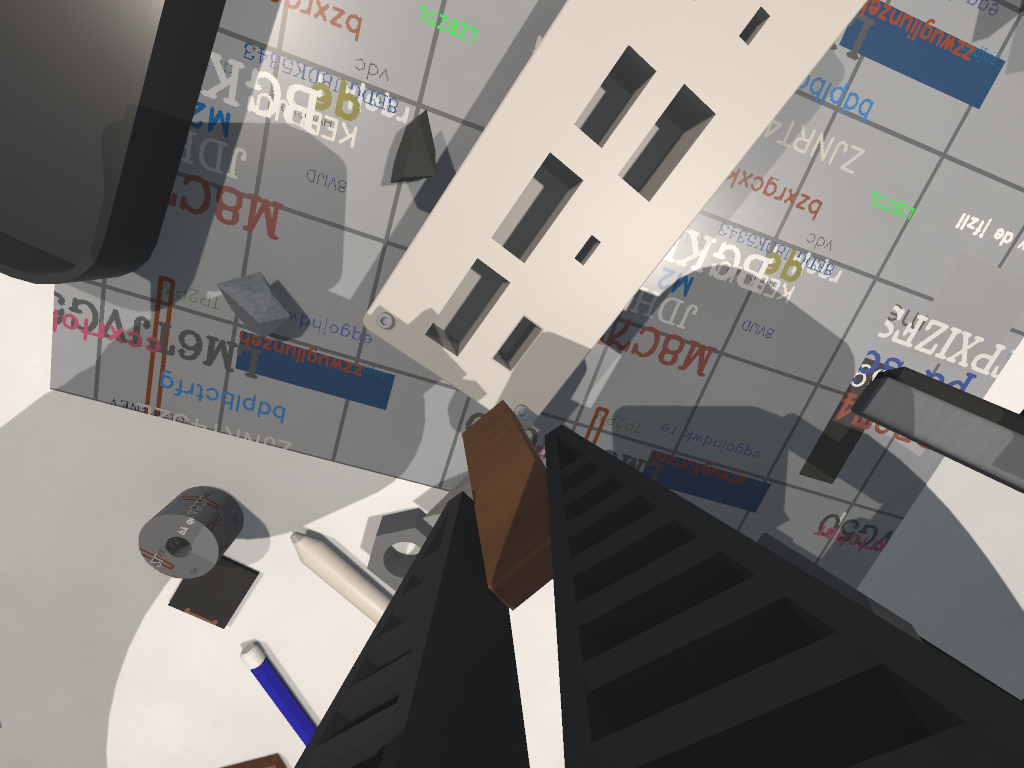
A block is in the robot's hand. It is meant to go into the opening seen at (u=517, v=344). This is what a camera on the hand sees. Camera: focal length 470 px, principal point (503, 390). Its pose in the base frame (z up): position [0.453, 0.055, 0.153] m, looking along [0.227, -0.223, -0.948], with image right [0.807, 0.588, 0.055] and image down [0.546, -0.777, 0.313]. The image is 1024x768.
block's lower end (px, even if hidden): (488, 423)
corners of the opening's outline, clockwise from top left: (524, 316), (542, 329), (510, 371), (492, 359)
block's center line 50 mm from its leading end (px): (522, 517)
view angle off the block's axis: 19°
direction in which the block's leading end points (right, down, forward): [-0.14, -0.24, 0.96]
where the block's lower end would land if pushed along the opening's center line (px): (487, 400)

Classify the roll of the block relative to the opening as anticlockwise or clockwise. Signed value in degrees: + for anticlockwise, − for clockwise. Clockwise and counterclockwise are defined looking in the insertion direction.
-15

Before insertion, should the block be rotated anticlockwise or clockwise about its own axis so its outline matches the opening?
anticlockwise

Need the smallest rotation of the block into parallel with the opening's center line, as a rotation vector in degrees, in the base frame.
[6, -2, 0]

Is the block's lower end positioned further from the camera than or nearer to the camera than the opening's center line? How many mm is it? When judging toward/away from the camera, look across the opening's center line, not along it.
further, 15.2 mm

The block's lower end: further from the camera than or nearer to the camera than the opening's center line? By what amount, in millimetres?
further, 15.2 mm

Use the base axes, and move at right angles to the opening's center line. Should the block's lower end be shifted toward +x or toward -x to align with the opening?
-x

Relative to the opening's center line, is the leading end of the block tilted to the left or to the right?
left

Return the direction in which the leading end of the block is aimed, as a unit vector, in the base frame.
[-0.03, -0.11, -0.99]

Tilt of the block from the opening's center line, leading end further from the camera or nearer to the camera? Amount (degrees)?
further, 3°
